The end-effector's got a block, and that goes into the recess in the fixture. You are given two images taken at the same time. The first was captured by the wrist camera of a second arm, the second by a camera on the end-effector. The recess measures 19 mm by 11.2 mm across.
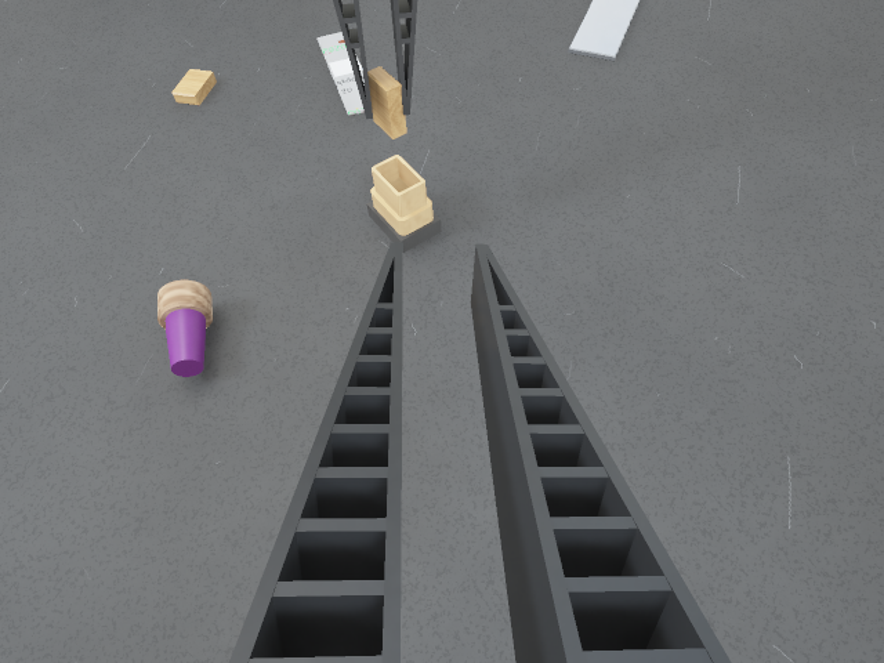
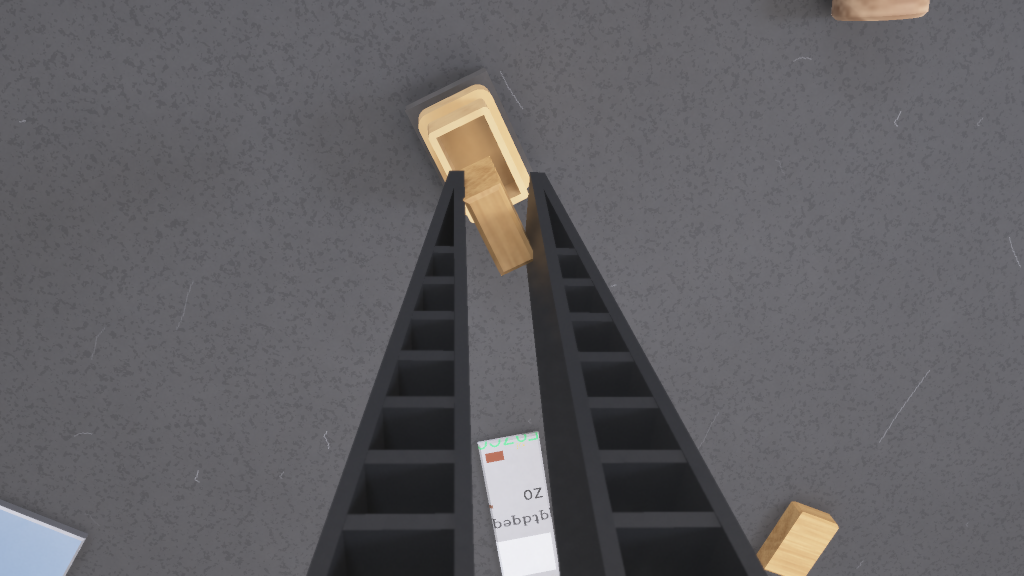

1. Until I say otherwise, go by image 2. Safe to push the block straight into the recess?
Yes. It's lined up and straight, so push it straight in.
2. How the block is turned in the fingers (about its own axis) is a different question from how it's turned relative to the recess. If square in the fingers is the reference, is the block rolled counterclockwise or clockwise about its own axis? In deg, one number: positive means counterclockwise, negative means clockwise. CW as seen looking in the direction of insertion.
27.1
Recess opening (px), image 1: (397, 174)
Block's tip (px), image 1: (390, 128)
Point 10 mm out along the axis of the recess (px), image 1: (395, 156)
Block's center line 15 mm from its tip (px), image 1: (385, 95)
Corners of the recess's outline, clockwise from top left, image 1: (374, 168), (396, 157), (421, 181), (399, 192)
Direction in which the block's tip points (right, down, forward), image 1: [0.04, 0.56, 0.83]
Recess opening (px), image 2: (479, 166)
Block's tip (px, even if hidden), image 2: (489, 196)
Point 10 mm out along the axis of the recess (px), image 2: (482, 177)
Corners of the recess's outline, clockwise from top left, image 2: (435, 138), (483, 114), (521, 193), (474, 215)
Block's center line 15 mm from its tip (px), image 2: (496, 218)
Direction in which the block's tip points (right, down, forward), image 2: [-0.10, -0.35, 0.93]
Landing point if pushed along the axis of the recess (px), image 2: (480, 168)
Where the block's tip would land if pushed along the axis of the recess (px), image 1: (397, 173)
